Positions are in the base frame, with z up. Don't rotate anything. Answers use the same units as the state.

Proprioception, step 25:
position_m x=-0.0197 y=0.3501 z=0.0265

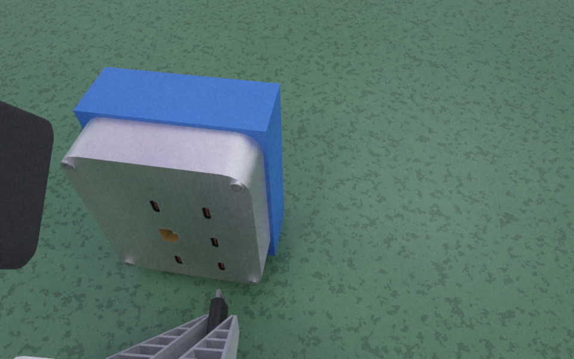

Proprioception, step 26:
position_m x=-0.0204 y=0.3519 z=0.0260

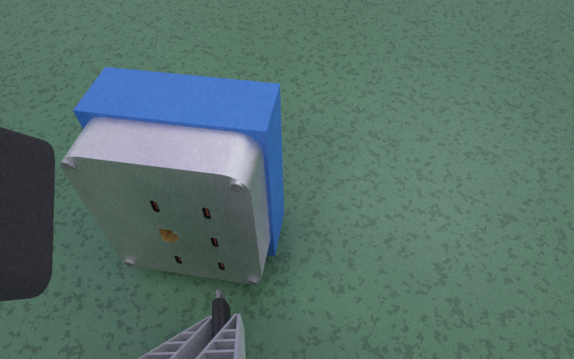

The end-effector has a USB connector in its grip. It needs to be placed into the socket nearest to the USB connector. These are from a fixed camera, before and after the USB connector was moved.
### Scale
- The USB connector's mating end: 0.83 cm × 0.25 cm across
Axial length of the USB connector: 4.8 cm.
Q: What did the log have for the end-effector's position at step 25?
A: x=-0.0197 y=0.3501 z=0.0265
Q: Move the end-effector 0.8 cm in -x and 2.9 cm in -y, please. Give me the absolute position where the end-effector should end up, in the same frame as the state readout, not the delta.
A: x=-0.0284 y=0.3229 z=0.0260
